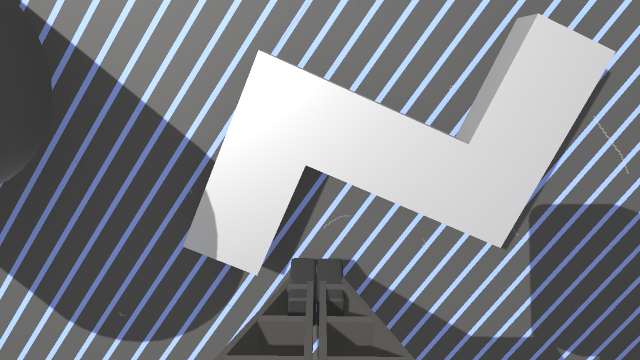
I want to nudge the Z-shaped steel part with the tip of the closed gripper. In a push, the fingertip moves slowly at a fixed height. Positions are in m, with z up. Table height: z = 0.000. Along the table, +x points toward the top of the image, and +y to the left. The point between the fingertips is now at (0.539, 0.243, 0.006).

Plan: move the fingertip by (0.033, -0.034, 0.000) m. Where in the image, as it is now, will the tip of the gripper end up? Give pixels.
(431, 167)

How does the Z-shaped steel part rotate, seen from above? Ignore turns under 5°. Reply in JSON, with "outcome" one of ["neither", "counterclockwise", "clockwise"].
{"outcome": "counterclockwise"}
